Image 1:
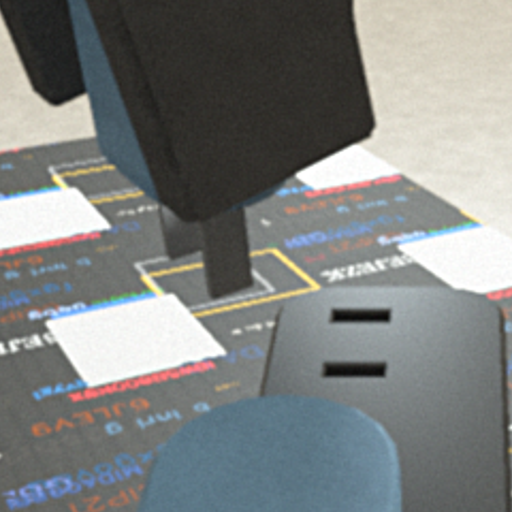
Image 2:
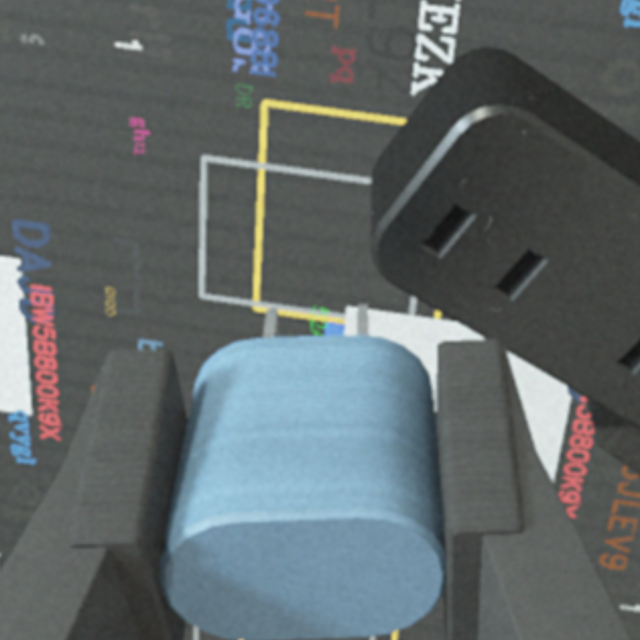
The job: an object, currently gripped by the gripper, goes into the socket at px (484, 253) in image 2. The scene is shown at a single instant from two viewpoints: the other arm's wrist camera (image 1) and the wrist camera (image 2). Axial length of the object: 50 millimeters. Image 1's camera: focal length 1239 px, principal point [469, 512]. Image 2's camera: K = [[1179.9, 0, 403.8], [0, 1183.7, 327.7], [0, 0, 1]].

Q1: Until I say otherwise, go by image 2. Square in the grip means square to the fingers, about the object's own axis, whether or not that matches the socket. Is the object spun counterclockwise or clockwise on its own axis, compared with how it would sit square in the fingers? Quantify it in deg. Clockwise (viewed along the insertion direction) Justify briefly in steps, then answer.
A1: Across its tip, its midline runs from [268, 325] to [368, 322]
Square in the fingers, that would run from [268, 325] to [368, 322]
So it's rolled about 0°
Final answer: 0°
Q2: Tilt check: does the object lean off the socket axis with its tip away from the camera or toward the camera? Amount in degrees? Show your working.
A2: Tip at [318, 323]
30 mm back along its center line: [311, 460]
If it were straight, that would be at [309, 462]
The difference has a component of 1.8 px toward the camera
At about 6.33 px/mm, that's 1.8 / 6.33 = 0.3 mm
Its rear end leans asin(0.3 / 30) = 1° that way, so its tip points away from the camera
Final answer: 1° away
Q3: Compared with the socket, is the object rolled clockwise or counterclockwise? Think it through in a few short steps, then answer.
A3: Across its tip, its midline runs from [268, 325] to [368, 322]
Matched to the socket, that would run from [276, 300] to [360, 346]
So it's rolled about 36° counterclockwise
Final answer: Counterclockwise
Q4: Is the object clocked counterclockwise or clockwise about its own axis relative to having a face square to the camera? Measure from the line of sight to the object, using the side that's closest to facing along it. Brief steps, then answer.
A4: Across its tip, its midline runs from [268, 325] to [368, 322]
Square to the camera, that would run from [268, 321] to [368, 326]
So it's rolled about 6° counterclockwise
Final answer: Counterclockwise
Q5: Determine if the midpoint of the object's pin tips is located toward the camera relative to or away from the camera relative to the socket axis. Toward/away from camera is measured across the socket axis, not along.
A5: Away
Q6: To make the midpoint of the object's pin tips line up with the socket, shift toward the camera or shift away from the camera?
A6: Toward
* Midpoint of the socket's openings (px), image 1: [357, 341]
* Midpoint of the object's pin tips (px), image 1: [209, 272]
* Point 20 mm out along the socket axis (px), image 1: [347, 205]
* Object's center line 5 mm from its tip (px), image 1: [205, 241]
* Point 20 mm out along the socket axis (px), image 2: [496, 334]
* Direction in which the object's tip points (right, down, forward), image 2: [-0.03, -0.55, 0.83]
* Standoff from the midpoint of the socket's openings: 2.5 mm
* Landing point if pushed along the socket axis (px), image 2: [319, 314]
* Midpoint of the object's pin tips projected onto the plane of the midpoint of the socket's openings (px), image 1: [212, 288]
